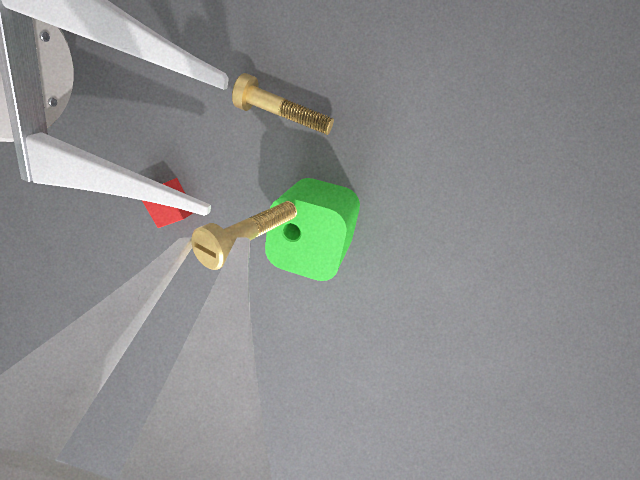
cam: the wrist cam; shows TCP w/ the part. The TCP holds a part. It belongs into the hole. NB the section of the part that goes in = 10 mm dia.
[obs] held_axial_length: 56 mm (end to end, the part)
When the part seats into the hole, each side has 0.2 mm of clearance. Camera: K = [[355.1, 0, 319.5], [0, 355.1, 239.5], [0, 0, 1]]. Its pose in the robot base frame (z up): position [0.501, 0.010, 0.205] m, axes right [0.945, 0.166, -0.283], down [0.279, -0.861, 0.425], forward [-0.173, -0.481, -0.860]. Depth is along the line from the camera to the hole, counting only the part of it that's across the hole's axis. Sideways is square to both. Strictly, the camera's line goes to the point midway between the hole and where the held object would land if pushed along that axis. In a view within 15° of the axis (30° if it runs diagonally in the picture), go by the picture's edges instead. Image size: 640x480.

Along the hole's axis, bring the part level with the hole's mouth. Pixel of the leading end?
(292, 207)
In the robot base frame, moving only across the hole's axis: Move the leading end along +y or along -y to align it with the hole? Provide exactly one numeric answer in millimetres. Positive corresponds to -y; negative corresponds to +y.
14.7
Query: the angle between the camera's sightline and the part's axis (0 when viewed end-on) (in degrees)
43°
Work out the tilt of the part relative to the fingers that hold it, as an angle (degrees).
34°
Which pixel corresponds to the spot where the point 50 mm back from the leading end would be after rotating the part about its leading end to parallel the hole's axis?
(246, 252)
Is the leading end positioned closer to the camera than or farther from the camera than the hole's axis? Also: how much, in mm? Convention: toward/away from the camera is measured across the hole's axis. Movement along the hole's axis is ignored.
Closer, 11.9 mm
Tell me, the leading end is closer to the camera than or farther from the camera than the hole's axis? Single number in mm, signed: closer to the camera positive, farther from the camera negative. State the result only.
11.9
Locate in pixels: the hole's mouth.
(291, 232)
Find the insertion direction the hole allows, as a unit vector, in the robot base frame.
[0.00, 0.00, -1.00]
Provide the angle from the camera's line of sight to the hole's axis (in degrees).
33°
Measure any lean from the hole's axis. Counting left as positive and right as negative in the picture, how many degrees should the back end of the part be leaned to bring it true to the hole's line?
-14°
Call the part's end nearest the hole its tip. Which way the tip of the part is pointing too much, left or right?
It points too much to the right.
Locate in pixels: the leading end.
(289, 209)
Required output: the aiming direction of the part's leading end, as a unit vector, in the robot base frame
[0.30, 0.04, -0.95]
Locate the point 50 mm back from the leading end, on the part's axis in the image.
(216, 244)
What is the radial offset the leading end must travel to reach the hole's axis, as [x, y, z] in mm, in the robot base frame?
[1.5, -14.7, 0.0]
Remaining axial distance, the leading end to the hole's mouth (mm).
3.0 mm
